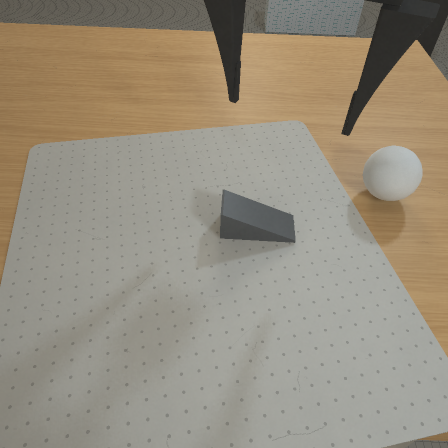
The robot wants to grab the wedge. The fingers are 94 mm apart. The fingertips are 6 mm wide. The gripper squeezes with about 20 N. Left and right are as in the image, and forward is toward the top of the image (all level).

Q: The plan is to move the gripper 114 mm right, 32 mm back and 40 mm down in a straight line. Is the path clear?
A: Yes.
